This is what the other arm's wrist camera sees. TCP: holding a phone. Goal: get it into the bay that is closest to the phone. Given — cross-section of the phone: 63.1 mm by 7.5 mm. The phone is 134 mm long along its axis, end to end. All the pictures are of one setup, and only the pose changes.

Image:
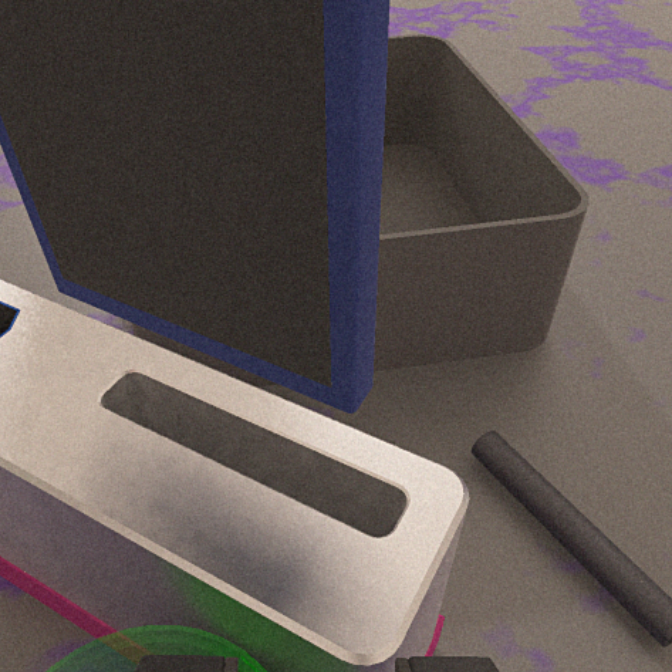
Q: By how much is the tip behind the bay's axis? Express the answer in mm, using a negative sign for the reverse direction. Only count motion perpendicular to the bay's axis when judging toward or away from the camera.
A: 4
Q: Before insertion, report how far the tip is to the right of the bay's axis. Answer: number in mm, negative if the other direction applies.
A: -5

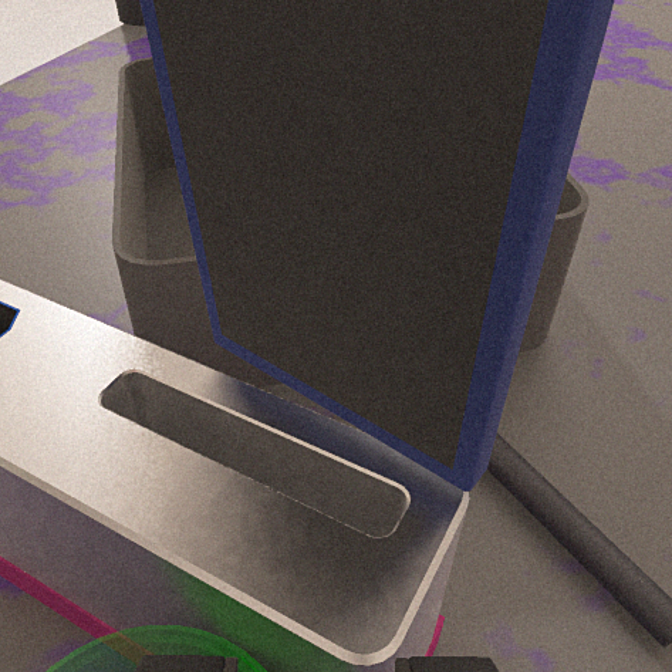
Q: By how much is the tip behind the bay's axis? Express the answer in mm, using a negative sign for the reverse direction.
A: 8
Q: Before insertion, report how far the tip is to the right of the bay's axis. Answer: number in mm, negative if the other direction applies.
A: 19

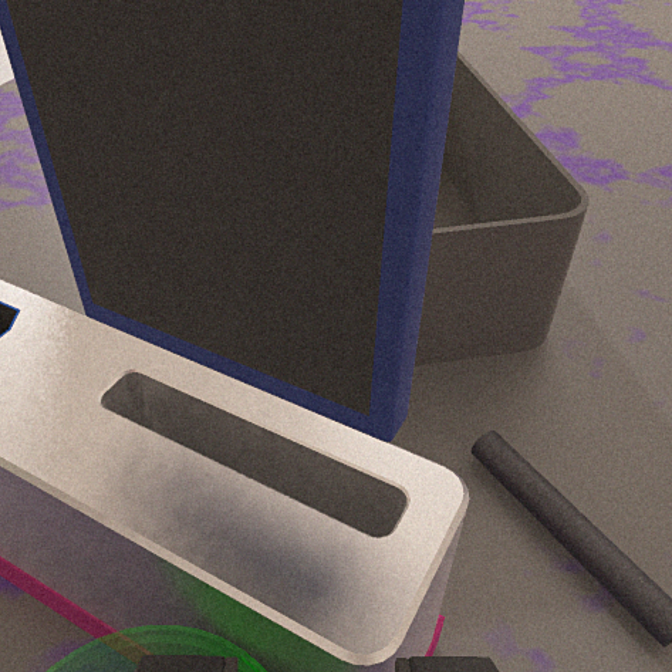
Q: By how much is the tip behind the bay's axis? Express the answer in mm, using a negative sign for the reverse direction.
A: 0
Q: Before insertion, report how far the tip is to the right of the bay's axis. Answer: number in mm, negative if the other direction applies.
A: 0

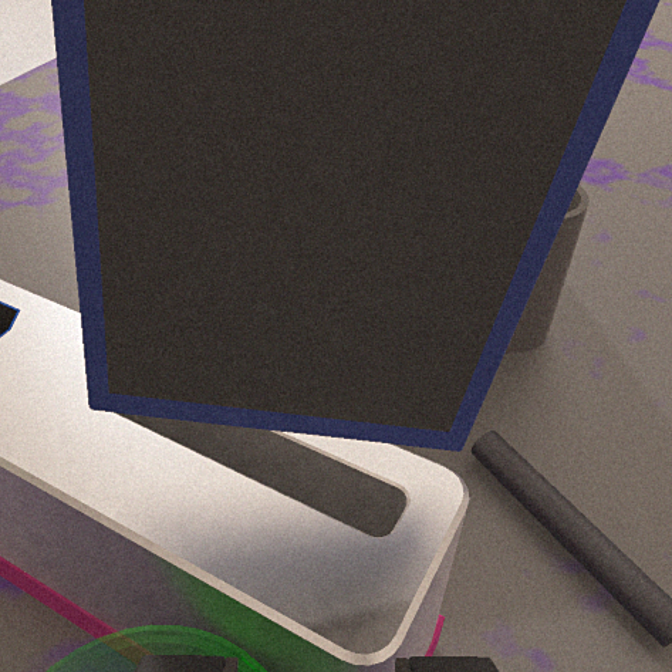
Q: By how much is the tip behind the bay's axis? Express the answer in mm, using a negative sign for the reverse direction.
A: -9
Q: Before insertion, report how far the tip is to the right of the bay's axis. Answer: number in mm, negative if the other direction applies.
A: 7

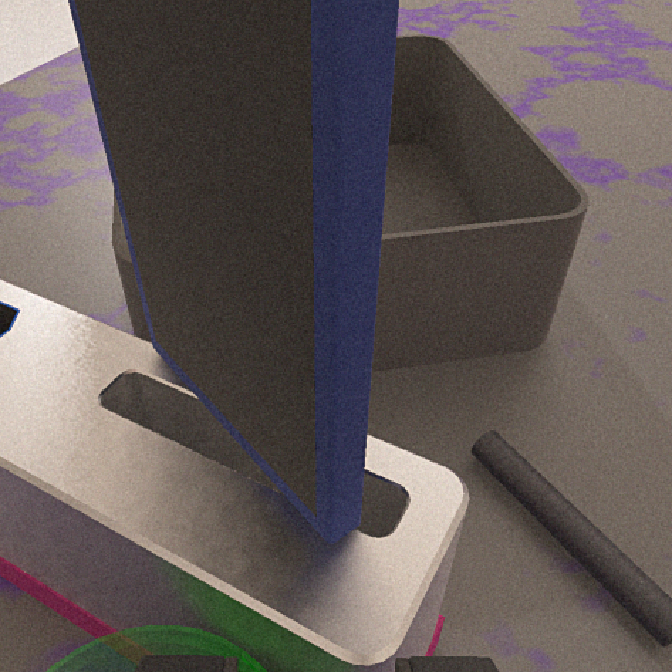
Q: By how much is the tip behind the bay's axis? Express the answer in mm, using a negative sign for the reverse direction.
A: 4
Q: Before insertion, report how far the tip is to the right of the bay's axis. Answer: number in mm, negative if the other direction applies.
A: 1
